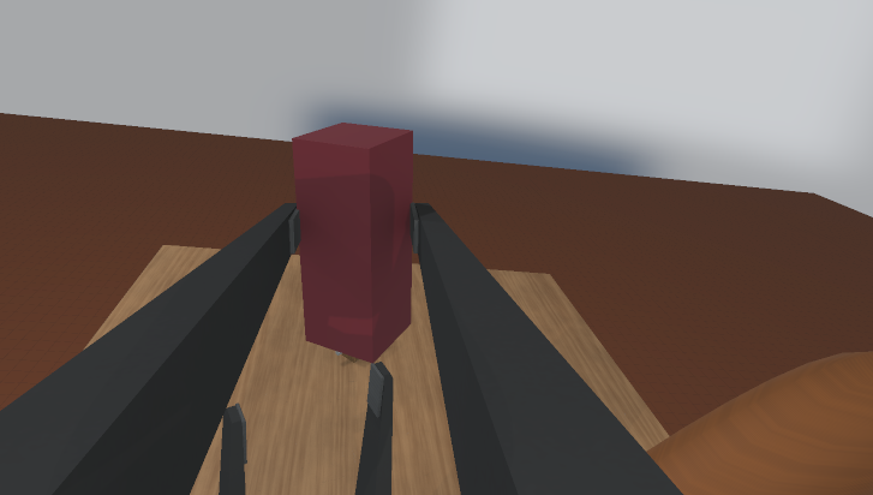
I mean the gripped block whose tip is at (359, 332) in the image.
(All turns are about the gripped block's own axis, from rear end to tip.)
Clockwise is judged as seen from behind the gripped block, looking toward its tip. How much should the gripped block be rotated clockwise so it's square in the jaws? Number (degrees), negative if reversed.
-30
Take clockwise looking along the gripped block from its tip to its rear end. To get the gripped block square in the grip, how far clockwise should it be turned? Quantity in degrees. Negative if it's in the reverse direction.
30
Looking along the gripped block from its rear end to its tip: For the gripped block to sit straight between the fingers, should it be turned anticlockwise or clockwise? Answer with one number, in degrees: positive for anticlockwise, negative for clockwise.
30
